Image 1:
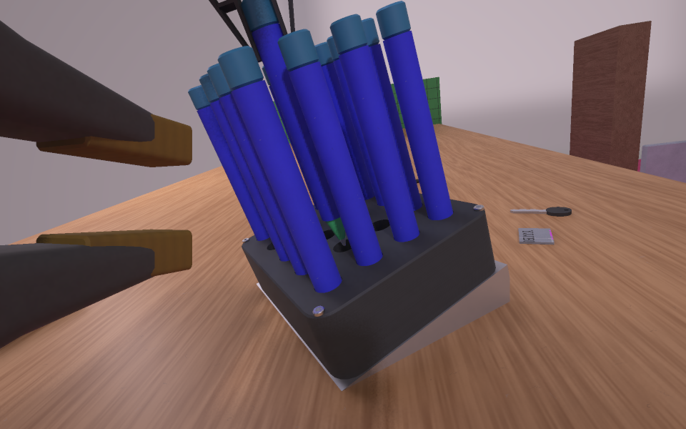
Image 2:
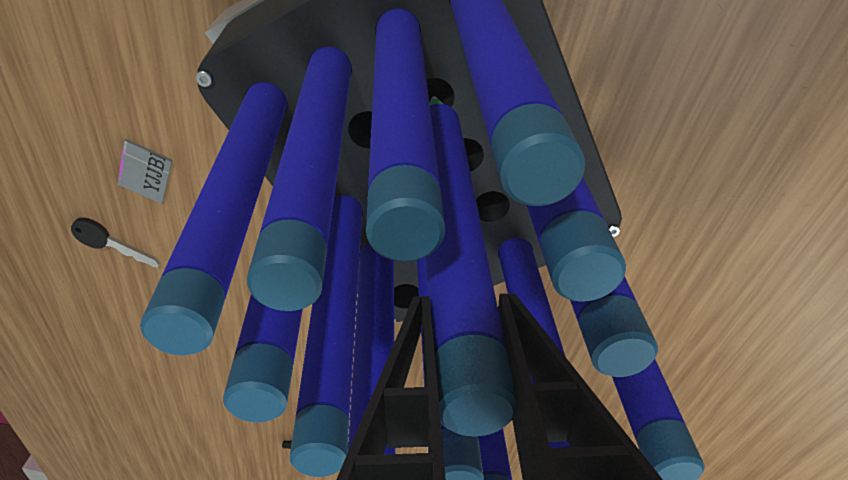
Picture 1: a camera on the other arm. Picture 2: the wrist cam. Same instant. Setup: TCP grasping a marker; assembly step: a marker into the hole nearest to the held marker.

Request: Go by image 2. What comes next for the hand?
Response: It's lined up and straight, so slide it straight in.
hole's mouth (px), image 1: [345, 245]
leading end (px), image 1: [344, 245]
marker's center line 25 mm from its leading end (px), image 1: [330, 206]
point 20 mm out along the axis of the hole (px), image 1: [333, 214]
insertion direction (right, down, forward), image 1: [0.31, 0.88, 0.36]
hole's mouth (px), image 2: [433, 98]
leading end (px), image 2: [434, 98]
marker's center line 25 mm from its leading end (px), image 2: [438, 132]
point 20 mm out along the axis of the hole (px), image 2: [437, 124]
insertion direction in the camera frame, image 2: [-0.03, -0.60, 0.80]
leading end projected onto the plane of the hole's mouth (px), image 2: [434, 98]
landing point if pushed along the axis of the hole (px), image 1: [344, 245]
